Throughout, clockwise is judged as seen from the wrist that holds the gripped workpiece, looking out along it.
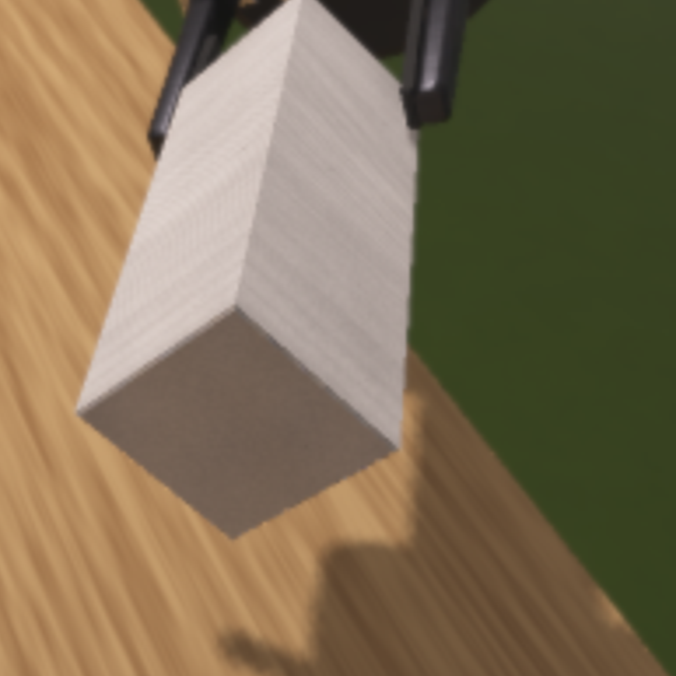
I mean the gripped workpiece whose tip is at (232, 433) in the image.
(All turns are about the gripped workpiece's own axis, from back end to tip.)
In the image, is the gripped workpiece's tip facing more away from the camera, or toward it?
Toward
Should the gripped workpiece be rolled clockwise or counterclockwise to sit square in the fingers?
Counterclockwise
